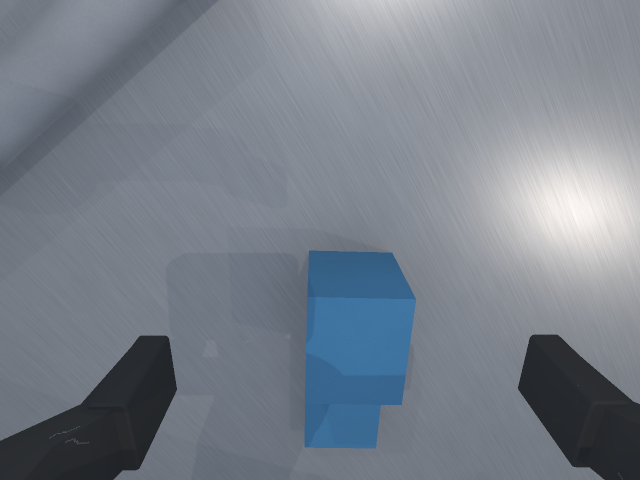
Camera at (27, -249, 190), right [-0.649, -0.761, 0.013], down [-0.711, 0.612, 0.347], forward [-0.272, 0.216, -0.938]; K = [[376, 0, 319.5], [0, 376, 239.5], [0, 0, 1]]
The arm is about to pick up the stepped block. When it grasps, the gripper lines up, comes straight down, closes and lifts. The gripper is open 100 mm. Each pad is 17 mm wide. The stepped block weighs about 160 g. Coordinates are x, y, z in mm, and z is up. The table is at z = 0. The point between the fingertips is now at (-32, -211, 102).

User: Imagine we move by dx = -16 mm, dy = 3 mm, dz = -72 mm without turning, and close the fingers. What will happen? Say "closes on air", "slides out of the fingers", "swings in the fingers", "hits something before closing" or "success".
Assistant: success
